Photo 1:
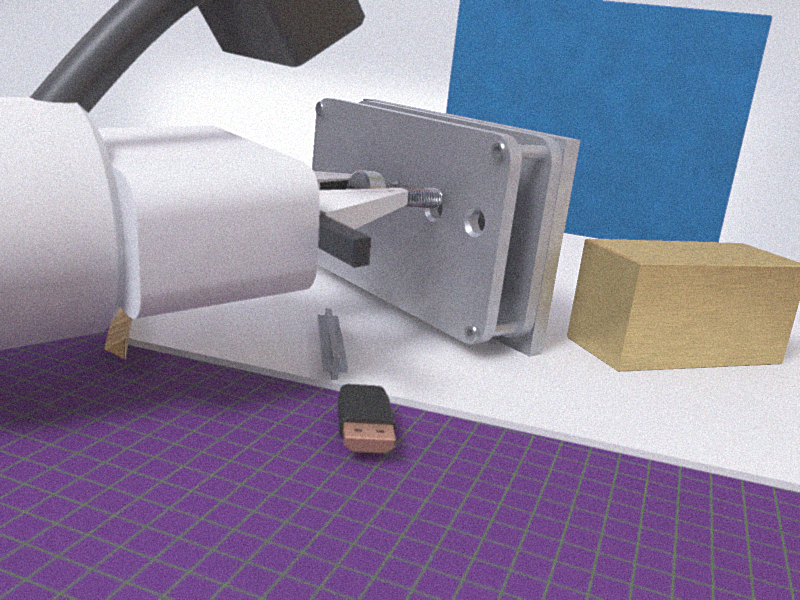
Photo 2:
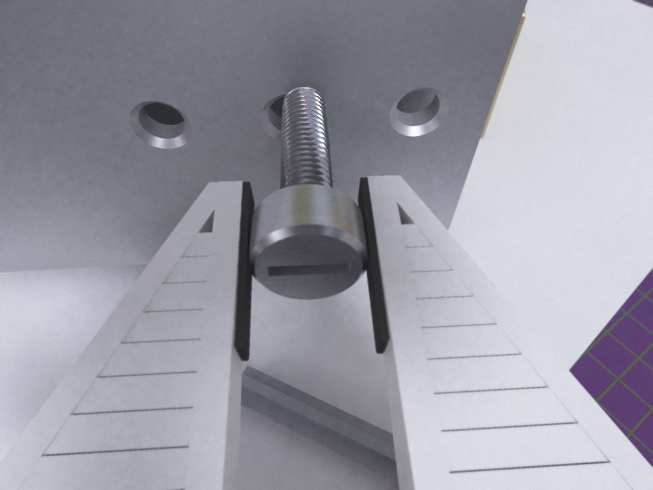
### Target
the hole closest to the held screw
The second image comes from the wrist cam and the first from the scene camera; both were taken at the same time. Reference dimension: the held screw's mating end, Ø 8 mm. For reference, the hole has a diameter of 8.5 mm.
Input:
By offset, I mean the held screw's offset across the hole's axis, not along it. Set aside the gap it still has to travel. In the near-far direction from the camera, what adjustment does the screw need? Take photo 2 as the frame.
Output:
Move it farther from the camera.

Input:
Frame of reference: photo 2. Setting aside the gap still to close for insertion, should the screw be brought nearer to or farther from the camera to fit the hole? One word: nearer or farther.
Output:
farther

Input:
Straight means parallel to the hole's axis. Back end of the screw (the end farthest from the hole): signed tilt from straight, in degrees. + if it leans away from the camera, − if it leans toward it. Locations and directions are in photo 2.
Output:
-4.8°

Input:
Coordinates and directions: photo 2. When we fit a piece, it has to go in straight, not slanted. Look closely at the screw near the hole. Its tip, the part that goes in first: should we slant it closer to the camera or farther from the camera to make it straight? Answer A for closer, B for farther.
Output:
A

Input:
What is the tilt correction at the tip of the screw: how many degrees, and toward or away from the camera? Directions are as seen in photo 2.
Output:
4.8° toward the camera

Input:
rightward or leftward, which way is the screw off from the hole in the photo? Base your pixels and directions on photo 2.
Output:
rightward

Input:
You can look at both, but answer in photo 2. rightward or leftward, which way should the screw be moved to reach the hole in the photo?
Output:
leftward
